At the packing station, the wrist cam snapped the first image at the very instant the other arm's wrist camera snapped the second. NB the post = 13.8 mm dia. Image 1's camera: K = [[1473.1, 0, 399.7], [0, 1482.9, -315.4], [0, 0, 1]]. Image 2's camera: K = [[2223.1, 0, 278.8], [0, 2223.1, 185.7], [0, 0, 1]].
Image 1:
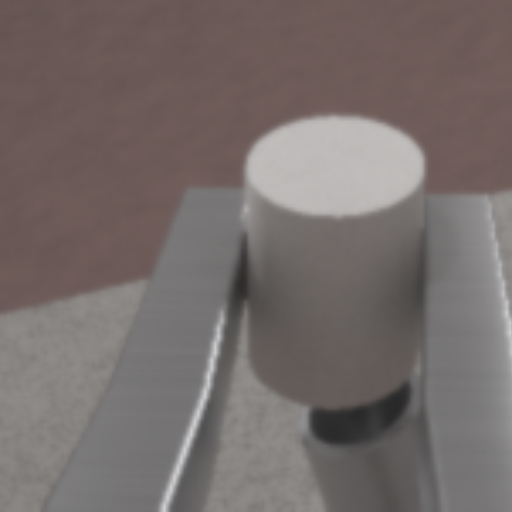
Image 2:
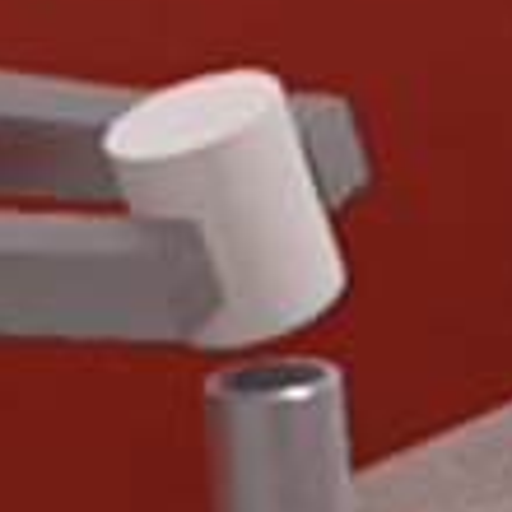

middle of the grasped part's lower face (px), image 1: (333, 349)
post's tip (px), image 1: (359, 404)
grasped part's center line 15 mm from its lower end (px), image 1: (335, 219)
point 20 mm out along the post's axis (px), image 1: (301, 237)
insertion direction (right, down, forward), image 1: [0.29, 0.94, 0.20]
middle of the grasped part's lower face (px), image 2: (259, 302)
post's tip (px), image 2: (270, 377)
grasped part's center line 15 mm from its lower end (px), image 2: (212, 170)
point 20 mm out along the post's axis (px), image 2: (252, 181)
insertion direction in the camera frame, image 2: [0.09, 0.98, 0.18]
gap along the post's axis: 8 mm
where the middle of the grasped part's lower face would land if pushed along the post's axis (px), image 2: (266, 375)
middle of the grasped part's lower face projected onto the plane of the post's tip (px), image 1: (355, 411)
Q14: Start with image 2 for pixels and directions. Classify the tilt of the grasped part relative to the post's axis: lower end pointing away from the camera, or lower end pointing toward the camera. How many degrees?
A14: 12.8 deg away
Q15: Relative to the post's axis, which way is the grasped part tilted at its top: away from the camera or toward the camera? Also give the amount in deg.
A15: 12.8 deg toward
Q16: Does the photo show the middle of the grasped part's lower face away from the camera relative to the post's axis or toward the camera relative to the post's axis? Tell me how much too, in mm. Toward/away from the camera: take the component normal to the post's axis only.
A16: 1 mm away
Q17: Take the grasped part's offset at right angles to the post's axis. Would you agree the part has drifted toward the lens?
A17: No
